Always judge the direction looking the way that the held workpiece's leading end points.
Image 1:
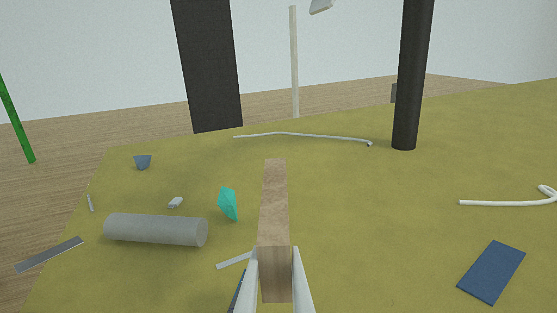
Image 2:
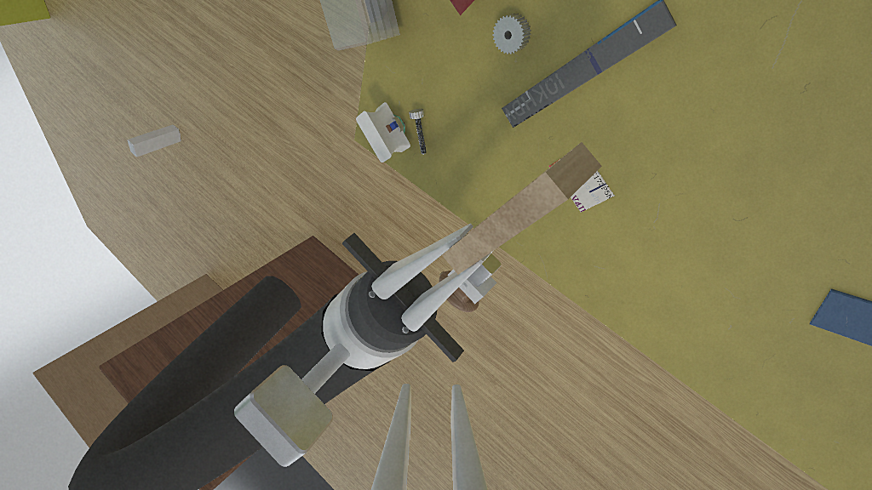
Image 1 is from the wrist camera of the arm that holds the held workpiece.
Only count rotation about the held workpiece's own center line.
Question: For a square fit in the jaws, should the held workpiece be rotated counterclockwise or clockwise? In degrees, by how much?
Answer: Clockwise, 4 degrees

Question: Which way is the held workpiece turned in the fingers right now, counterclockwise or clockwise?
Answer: Counterclockwise
